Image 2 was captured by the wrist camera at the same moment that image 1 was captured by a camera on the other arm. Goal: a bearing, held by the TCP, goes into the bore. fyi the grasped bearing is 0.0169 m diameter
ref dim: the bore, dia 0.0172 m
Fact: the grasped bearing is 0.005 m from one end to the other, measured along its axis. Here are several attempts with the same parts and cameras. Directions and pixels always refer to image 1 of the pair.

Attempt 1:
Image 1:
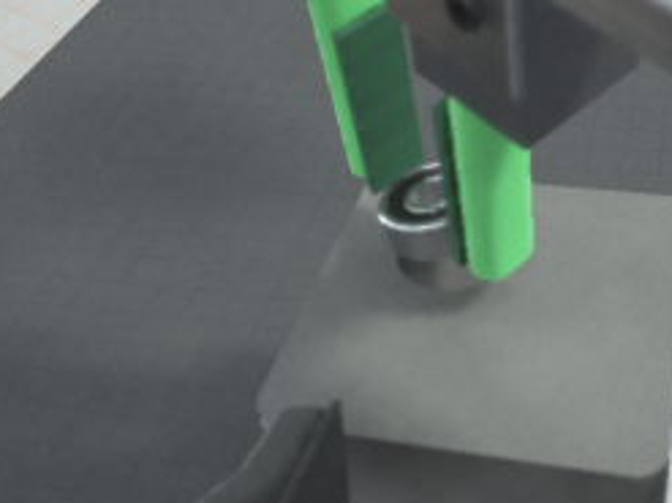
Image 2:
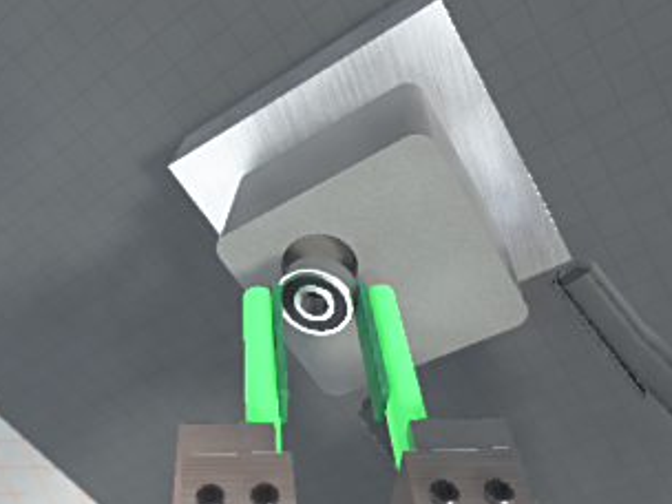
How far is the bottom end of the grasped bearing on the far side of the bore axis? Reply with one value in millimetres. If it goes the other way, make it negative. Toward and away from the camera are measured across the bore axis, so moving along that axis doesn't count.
-1.5

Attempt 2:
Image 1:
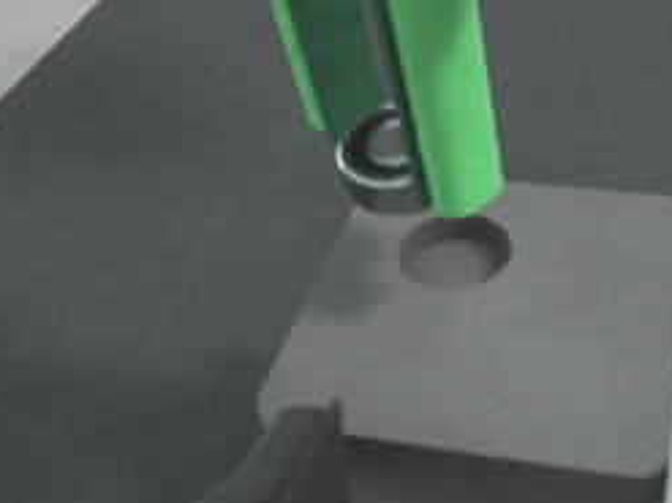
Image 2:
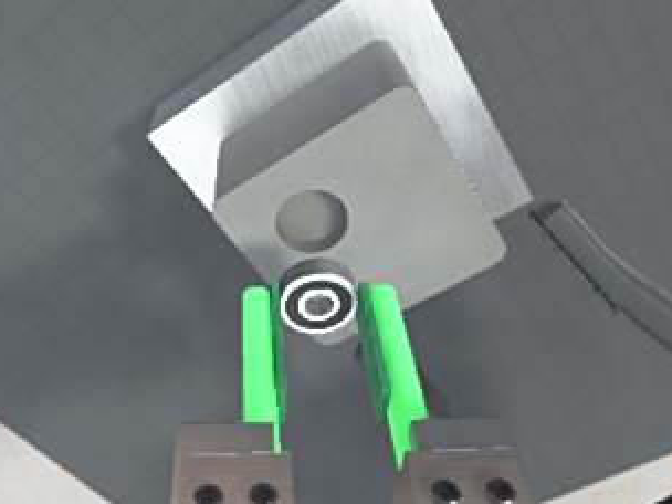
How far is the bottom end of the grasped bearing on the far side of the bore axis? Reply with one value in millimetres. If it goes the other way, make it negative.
-3.4

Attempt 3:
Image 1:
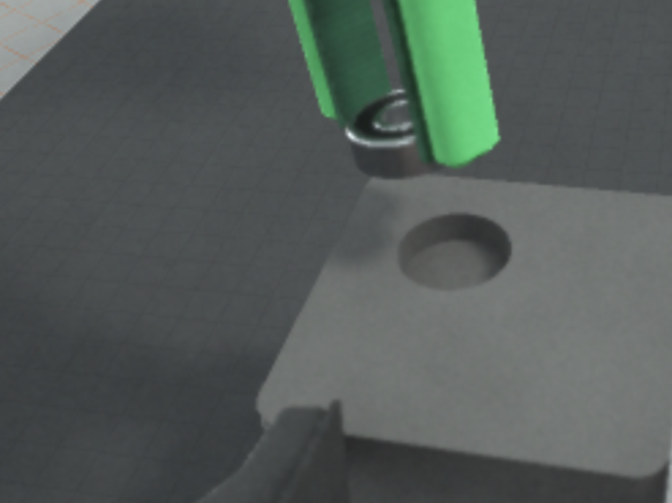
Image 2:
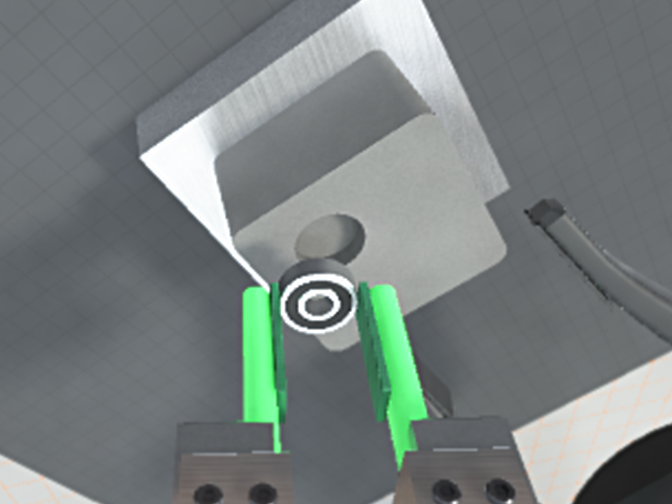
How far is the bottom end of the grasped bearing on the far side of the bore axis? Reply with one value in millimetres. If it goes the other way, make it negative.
6.0

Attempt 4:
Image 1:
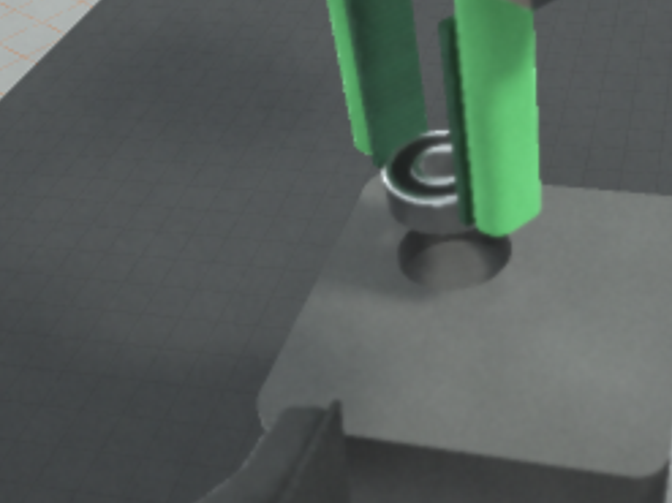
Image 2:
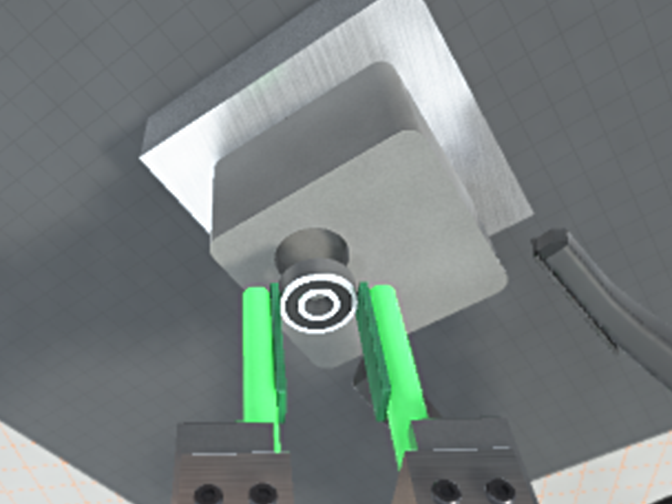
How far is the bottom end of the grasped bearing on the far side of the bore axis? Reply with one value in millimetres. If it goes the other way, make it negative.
0.0
